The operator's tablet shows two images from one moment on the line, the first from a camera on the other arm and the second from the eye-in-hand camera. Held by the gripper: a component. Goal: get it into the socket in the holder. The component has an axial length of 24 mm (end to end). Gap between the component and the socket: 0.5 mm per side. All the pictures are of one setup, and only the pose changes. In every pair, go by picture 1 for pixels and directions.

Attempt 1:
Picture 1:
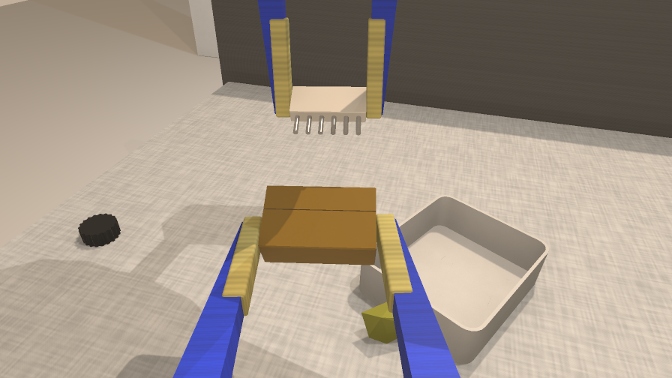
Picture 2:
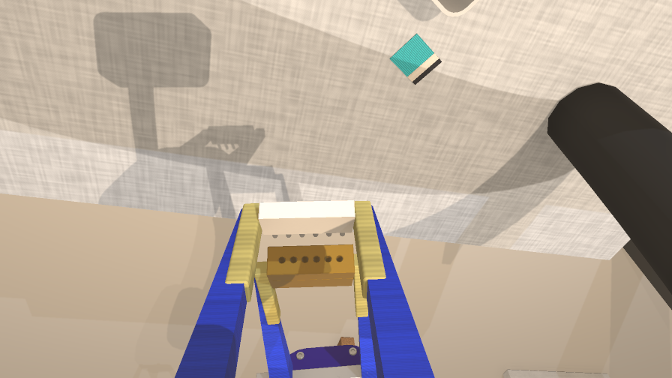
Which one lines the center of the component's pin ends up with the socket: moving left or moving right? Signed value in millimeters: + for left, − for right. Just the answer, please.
0

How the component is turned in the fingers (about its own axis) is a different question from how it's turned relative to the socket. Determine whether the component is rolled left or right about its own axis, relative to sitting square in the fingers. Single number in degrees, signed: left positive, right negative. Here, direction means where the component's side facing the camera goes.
0

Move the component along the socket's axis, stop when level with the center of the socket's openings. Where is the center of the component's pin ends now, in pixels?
(322, 195)

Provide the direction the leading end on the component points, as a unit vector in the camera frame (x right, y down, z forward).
[-0.04, 0.84, -0.54]

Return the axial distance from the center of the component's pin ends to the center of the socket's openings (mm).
30 mm

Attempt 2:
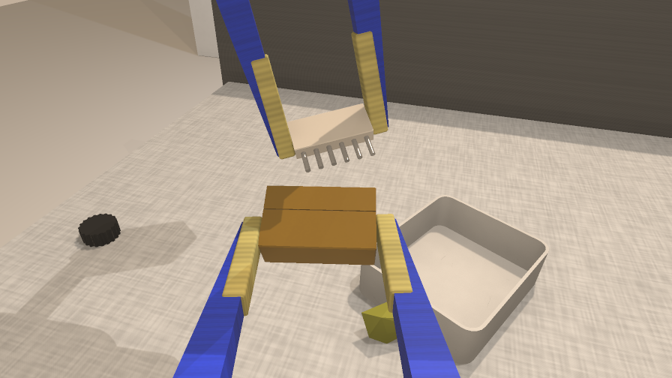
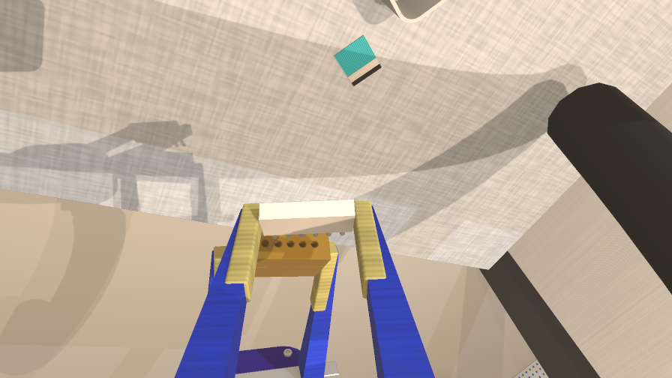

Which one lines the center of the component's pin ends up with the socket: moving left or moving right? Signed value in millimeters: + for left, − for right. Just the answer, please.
6

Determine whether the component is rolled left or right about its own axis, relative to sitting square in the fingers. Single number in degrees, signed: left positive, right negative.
-1

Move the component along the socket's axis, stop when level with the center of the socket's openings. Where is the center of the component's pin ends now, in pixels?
(339, 193)

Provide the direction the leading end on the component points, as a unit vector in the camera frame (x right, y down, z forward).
[0.25, 0.82, -0.52]

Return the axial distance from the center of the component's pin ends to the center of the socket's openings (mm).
14 mm

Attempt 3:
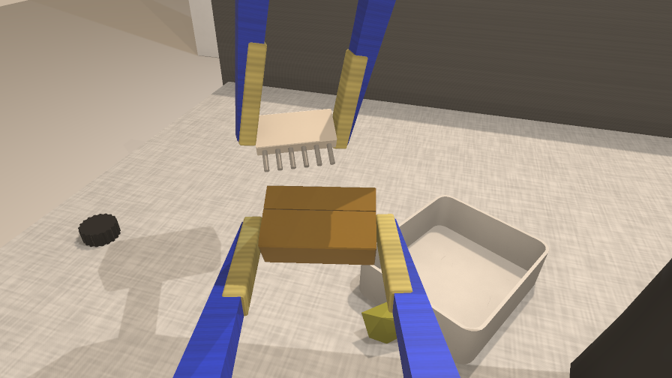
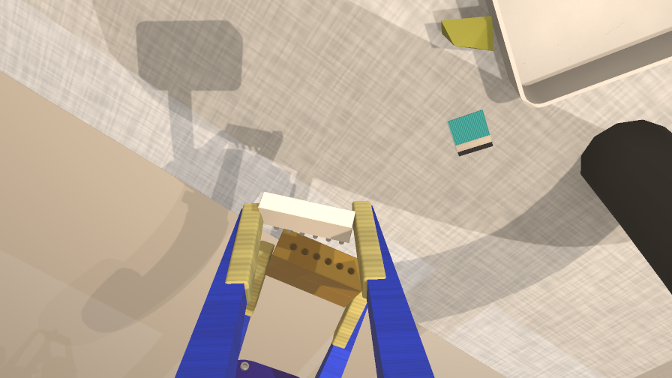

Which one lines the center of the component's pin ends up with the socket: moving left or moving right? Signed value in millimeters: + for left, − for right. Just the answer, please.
-9

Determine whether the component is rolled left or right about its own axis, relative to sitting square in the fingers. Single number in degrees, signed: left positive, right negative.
15

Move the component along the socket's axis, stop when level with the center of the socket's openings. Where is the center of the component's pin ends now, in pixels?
(296, 196)

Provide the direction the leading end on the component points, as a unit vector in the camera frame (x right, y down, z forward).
[0.17, 0.90, -0.40]

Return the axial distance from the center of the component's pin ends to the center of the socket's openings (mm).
13 mm

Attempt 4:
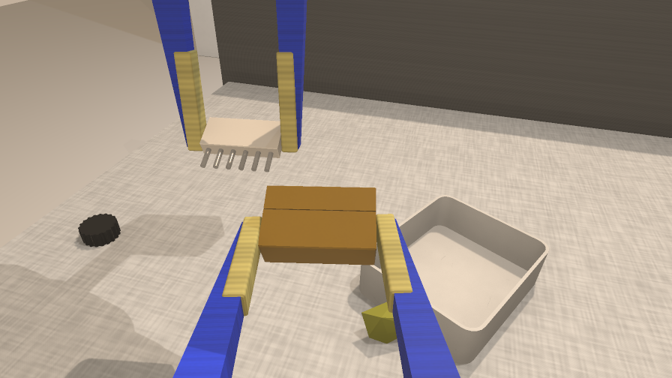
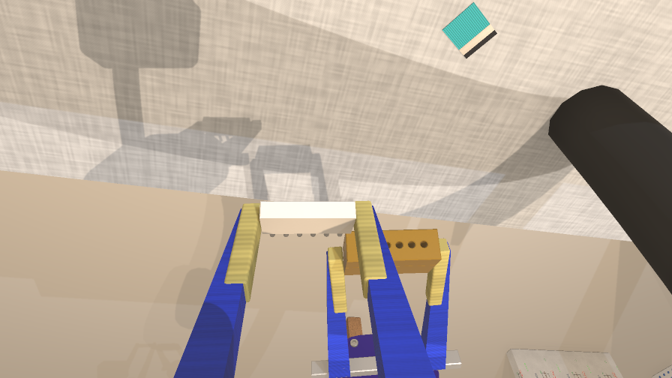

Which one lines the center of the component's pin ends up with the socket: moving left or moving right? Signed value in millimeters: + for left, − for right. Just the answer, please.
-34

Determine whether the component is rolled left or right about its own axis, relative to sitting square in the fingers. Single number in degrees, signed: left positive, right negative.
0

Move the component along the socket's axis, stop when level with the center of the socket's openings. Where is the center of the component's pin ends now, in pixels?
(228, 195)

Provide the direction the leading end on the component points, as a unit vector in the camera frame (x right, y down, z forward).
[-0.10, 0.82, -0.56]

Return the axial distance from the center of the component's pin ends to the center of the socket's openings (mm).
12 mm
